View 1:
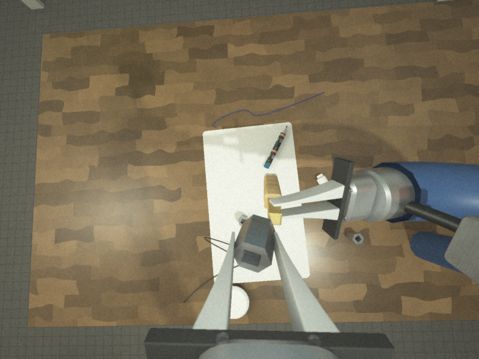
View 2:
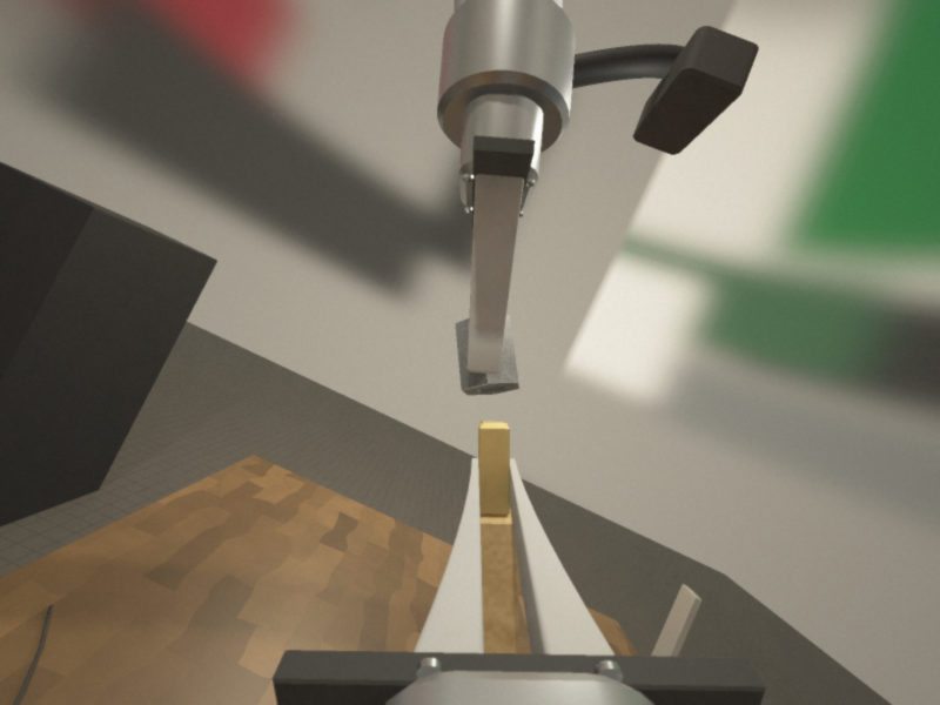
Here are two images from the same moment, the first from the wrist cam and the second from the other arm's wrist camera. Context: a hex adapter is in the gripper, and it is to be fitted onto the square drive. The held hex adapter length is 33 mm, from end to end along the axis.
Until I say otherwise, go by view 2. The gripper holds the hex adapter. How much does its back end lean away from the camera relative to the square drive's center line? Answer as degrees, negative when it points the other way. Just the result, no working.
9

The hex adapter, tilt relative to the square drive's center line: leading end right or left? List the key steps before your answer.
Leading end at x=491, y=389
10 mm back along its center line: x=489, y=369
If it were straight, that would be at x=491, y=368
The difference has a component of 2.6 px left
At about 2.1 px/mm, that's 2.6 / 2.1 = 1.2 mm
Its back end leans asin(1.2 / 10) = 7° that way, so its leading end points right
Answer: right

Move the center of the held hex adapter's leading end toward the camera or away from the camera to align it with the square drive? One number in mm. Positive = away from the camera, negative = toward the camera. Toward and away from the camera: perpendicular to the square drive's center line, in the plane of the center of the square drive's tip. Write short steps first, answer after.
View 2: leading end at x=491, y=389, square drive at x=493, y=422
View 1: leading end at x=259, y=228, square drive at x=275, y=220
Let g be the gap along the axis, d the offset away from view 2's camera, and s the offset to the right in view 2
s ≈ -1.0 mm
In view 2 it looks 15.0 mm out along the axis: 1.0 g + 0.07 d = 15.0
In view 1 it looks -14.3 mm across the axis (right is positive): -0.97 d + 0.22 s = -14.3
Solving: g = 14.0 mm, d = 14.5 mm
Answer: -14.5

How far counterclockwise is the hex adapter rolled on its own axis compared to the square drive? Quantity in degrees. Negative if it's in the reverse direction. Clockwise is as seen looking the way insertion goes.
-9
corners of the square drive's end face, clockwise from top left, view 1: x=269, y=215, x=281, y=215, x=280, y=225, x=269, y=224
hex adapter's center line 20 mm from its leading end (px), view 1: x=254, y=244
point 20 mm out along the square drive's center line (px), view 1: x=276, y=233
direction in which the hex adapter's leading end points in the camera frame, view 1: [0.28, -0.43, 0.86]
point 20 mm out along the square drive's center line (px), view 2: x=493, y=375
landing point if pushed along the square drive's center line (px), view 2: x=491, y=419
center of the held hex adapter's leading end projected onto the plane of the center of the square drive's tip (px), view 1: x=259, y=219

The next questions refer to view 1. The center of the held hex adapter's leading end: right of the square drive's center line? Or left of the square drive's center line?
left
